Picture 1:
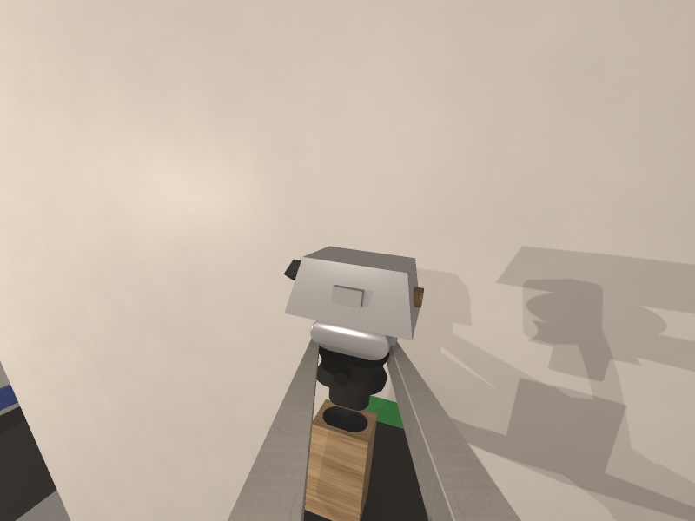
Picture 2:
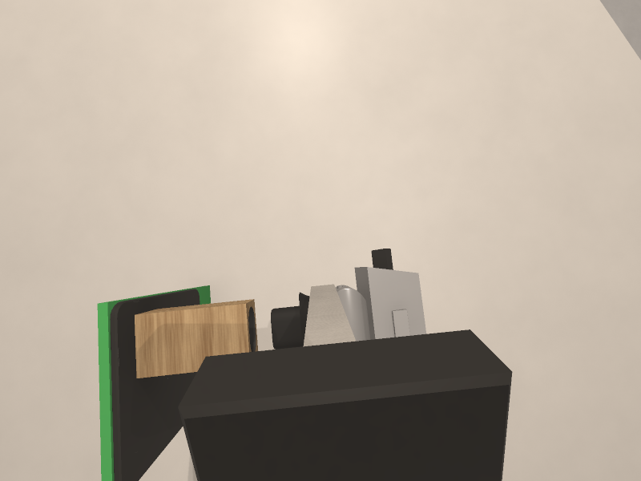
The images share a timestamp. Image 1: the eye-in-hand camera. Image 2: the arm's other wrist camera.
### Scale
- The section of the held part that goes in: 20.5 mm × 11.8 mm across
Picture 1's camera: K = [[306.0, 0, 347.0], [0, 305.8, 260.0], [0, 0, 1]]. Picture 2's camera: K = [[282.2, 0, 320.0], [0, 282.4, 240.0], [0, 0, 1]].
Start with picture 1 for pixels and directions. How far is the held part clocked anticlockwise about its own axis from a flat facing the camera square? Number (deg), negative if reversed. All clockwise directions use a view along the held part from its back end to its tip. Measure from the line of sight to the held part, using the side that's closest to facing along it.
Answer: -14
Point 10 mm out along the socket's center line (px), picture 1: (346, 401)
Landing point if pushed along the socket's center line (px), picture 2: (252, 331)
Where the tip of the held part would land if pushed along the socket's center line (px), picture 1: (347, 418)
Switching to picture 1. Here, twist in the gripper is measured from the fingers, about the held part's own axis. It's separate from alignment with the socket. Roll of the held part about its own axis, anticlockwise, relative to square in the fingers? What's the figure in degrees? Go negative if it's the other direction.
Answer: -20
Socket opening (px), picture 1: (345, 418)
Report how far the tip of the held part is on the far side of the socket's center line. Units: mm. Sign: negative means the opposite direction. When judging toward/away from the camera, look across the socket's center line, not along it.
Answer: +0.4
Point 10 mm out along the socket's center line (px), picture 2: (272, 327)
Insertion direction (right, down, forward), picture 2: [-0.99, 0.09, -0.04]
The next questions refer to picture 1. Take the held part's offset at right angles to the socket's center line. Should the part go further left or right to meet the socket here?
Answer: left
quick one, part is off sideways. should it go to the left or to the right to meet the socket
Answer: to the left
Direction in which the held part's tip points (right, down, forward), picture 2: [-0.99, 0.09, -0.04]
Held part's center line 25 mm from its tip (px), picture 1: (353, 355)
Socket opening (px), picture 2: (252, 329)
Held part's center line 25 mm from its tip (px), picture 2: (321, 323)
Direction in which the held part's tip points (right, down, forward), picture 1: [-0.08, 0.97, 0.22]
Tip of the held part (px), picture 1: (348, 400)
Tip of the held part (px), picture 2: (273, 329)
